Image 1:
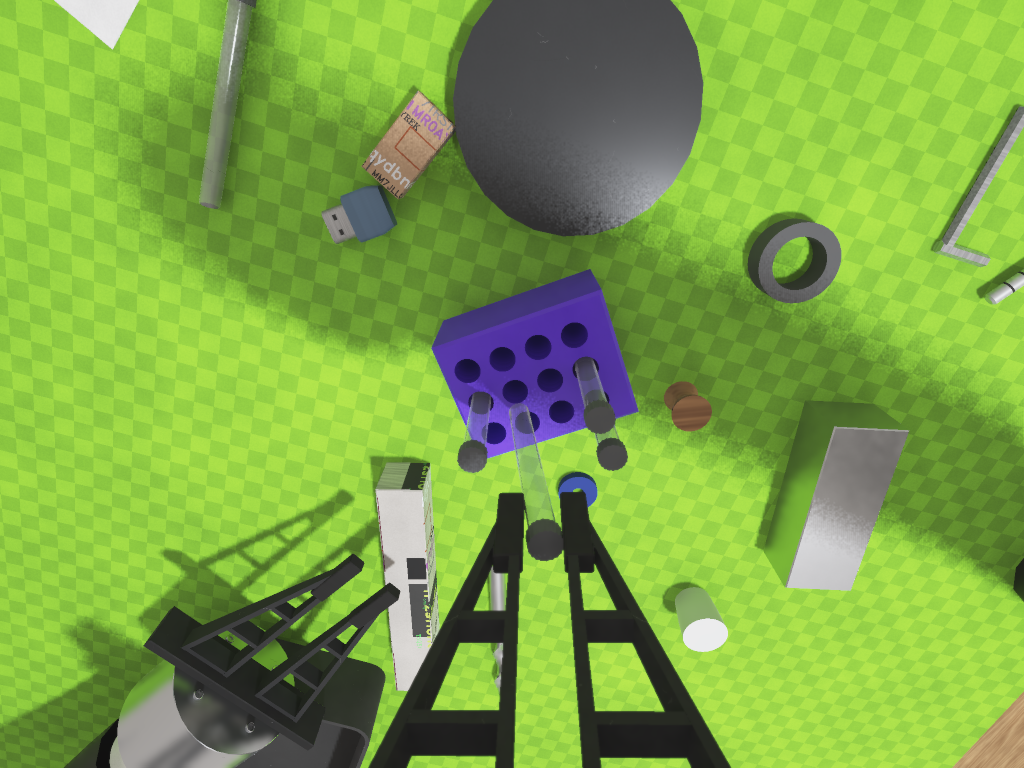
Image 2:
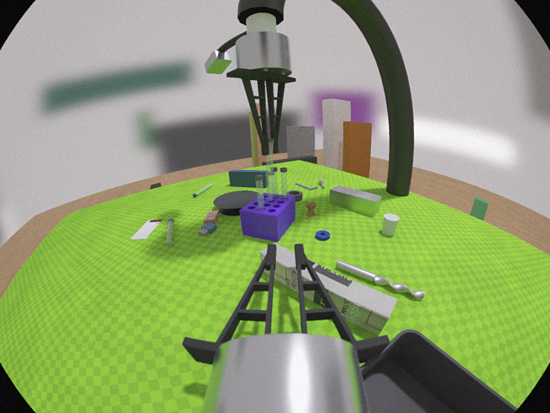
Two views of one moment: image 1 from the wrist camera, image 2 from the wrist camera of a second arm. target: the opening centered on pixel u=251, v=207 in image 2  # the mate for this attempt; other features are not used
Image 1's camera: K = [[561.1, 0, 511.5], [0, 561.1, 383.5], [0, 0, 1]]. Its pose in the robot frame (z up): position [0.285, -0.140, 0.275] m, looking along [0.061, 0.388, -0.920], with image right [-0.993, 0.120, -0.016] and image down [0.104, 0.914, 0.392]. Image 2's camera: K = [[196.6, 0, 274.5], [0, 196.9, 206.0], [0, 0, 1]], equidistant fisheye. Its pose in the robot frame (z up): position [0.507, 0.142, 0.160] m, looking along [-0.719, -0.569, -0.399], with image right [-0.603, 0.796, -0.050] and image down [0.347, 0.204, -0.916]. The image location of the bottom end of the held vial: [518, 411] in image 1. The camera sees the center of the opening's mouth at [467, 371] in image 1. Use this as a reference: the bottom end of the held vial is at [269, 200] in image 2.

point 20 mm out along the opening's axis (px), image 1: [463, 389]
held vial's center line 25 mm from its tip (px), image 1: [524, 438]
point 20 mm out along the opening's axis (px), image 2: [250, 195]
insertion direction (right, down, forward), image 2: [0.05, 0.92, 0.40]
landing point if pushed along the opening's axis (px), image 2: [269, 205]
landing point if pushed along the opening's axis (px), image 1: [518, 403]
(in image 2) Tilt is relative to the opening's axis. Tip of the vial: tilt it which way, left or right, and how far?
4° to the right
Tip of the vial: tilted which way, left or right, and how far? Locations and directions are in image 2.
4° to the left
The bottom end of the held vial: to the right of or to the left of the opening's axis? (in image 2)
right
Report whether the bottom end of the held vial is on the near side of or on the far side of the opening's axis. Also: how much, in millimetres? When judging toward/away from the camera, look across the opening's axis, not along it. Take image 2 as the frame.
far side, 2.8 mm
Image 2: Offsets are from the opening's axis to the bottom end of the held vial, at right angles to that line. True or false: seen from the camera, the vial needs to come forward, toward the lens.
True
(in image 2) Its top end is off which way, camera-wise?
Away from the camera.
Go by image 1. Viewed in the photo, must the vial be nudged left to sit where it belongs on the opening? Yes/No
Yes
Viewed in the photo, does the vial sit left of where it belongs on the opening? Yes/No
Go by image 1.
No
